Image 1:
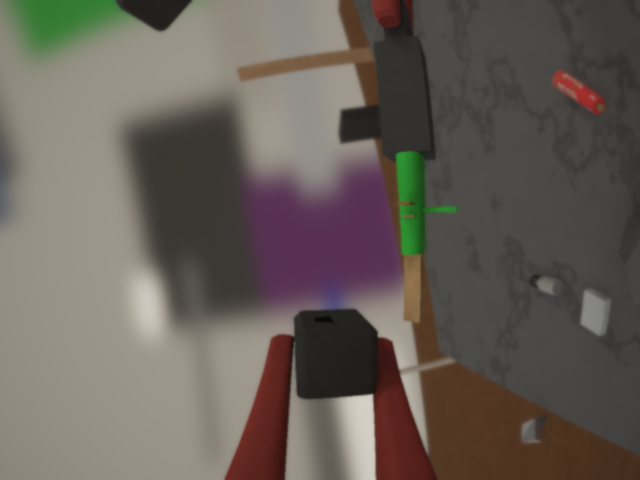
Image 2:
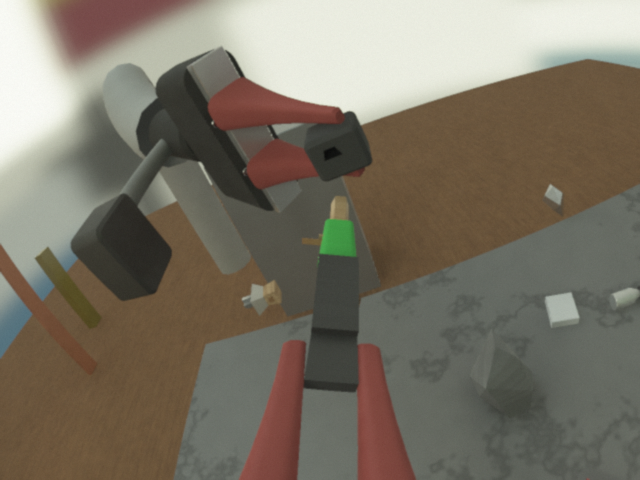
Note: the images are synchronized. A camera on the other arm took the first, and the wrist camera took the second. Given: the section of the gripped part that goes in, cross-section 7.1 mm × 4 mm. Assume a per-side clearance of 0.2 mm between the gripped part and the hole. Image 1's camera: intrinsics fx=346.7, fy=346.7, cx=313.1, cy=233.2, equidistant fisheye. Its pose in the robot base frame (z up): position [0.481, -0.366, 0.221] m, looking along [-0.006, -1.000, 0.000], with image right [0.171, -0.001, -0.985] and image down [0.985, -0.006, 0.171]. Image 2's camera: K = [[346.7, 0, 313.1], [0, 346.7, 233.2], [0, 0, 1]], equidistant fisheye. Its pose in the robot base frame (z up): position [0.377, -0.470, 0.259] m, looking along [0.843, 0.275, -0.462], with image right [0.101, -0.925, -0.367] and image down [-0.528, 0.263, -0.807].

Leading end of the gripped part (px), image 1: (413, 318)
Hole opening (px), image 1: (323, 319)
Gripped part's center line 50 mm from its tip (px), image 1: (407, 109)
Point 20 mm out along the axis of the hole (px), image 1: (322, 237)
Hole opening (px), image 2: (331, 153)
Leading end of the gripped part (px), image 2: (340, 200)
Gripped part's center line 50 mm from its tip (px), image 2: (335, 294)
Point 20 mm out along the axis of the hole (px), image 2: (331, 180)
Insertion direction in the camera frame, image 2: [0.04, -0.65, 0.76]
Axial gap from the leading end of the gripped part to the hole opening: 0 mm
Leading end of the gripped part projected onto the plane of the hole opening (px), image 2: (340, 199)
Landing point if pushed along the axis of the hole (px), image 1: (413, 319)
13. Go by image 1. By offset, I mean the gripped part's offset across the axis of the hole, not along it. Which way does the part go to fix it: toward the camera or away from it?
Away from the camera, 1 mm.
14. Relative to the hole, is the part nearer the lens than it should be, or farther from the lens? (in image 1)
Nearer
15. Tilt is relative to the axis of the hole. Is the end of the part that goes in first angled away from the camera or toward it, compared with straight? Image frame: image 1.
away
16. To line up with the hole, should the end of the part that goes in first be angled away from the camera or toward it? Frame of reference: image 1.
toward
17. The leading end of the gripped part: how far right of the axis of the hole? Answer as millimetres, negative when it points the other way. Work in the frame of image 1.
22
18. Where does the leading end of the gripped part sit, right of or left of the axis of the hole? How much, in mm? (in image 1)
Right, 22 mm
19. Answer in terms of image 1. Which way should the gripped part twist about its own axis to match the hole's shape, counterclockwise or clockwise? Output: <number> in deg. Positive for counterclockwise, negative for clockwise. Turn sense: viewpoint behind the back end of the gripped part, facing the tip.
29.4
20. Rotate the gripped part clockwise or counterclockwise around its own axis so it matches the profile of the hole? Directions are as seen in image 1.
Counterclockwise
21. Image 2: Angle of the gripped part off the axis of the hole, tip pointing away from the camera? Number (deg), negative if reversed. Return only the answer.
0.0
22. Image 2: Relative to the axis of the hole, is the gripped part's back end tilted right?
No
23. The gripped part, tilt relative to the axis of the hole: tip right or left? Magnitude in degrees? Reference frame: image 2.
Right, 2.4 degrees
